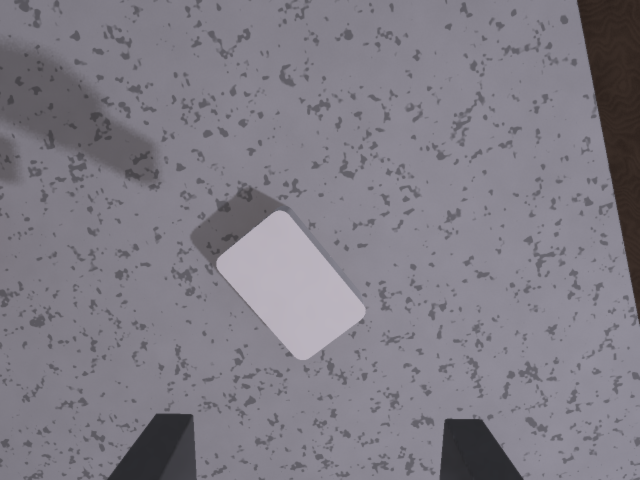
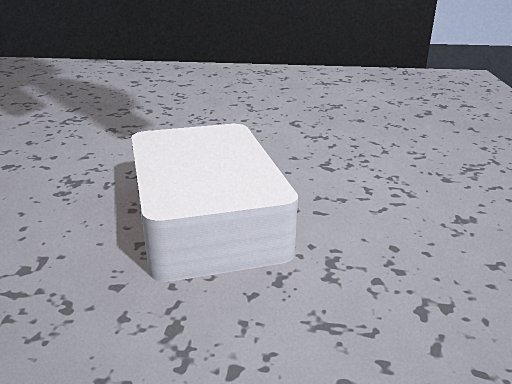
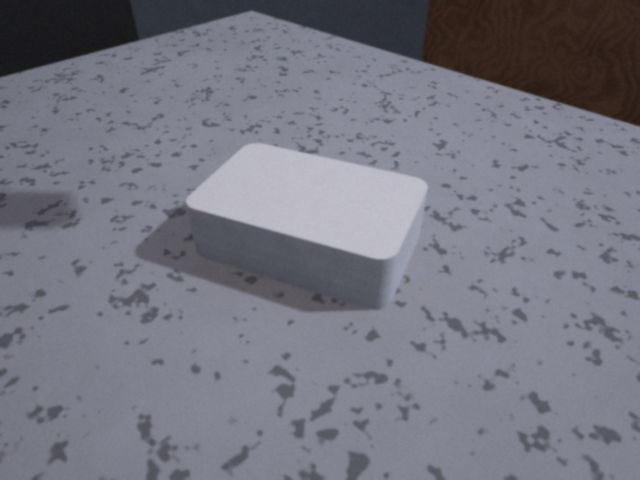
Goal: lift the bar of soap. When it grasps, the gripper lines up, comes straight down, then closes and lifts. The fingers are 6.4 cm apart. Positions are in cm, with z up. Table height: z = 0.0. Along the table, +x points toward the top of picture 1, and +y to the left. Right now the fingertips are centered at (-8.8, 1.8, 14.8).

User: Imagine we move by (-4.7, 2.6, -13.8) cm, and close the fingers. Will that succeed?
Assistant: No

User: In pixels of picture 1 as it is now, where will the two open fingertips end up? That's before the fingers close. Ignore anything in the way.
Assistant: (227, 357) and (330, 359)
